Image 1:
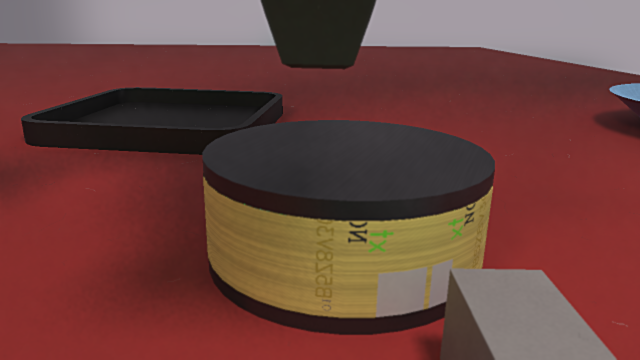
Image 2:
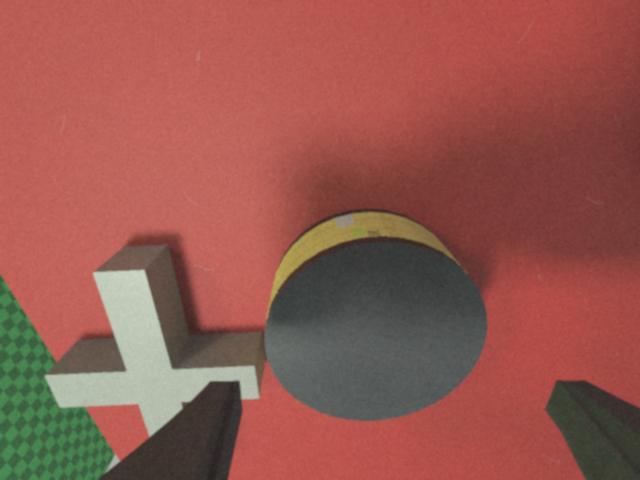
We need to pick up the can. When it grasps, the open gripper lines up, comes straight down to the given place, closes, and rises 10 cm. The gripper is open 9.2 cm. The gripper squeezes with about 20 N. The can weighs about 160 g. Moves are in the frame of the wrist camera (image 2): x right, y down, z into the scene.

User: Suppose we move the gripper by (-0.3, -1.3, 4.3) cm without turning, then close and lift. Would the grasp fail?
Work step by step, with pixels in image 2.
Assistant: Open fingertips: (258, 317) and (475, 317)
Their height above the table: 2.0 cm
Way in: clear.
The fingers overlap it by 1.5 cm from their tips.
Width at the pads: 8.4 cm
Once gripped, the pads press on it head-on.
Weight: about 160 g
Center of mass: (368, 315), 0.1 cm horizontally from the middle of where it's gripped
The pads can hold that.
Answer: No.

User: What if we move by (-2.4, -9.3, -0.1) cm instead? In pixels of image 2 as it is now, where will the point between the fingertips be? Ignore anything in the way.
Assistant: (315, 80)

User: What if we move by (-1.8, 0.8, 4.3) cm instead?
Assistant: (332, 368)

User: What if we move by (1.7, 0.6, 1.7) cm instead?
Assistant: (435, 388)
